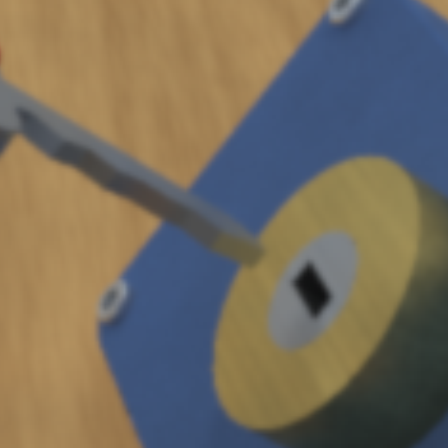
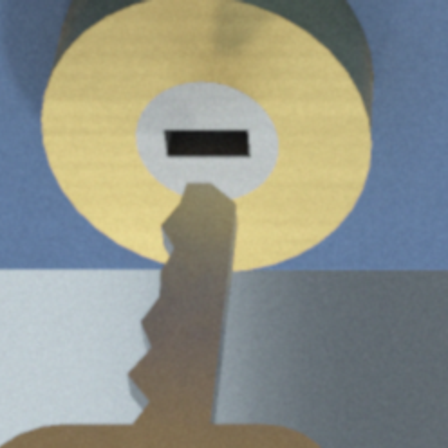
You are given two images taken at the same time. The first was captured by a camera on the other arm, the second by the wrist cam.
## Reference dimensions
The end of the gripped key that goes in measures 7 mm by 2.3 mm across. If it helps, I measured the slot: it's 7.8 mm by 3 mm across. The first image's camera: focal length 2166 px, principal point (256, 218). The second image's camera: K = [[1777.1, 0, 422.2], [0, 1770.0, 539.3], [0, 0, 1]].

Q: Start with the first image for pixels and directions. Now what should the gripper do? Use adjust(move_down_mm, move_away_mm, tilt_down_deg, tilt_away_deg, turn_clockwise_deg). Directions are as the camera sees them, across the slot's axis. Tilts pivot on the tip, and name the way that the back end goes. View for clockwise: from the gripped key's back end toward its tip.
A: adjust(0.1, 0.1, 0, 0, 0)
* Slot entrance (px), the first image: (312, 290)
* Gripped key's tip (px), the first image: (256, 256)
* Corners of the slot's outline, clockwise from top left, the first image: (310, 260), (333, 297), (314, 321), (291, 282)
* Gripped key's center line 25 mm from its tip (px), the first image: (52, 134)
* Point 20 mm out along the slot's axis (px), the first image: (156, 197)
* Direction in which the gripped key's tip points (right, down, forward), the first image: [0.75, 0.45, 0.48]
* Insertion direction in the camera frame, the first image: [0.75, 0.45, 0.48]
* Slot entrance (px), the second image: (207, 143)
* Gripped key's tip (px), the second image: (199, 192)
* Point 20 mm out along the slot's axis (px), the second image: (187, 281)
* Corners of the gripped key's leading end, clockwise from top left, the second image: (186, 182), (210, 182), (212, 203), (189, 203)
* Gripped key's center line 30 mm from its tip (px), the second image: (166, 426)
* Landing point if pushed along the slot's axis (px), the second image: (206, 143)
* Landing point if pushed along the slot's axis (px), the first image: (313, 289)
